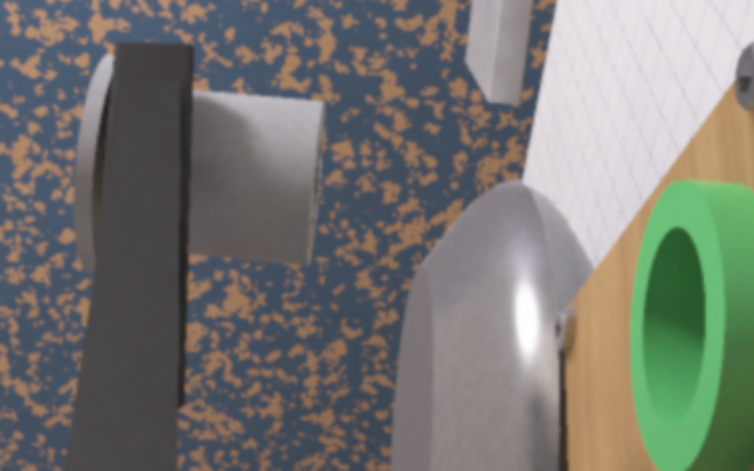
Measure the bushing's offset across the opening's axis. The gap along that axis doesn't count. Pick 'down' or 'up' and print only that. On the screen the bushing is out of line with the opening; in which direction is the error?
up

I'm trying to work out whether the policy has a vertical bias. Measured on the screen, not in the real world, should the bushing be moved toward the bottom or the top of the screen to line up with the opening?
Bottom

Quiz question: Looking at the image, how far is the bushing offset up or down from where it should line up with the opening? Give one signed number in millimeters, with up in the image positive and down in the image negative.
+12 mm

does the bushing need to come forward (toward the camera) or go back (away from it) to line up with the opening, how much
forward, 17 mm

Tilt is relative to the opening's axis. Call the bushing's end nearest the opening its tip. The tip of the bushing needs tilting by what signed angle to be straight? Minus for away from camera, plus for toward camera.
-4.0°
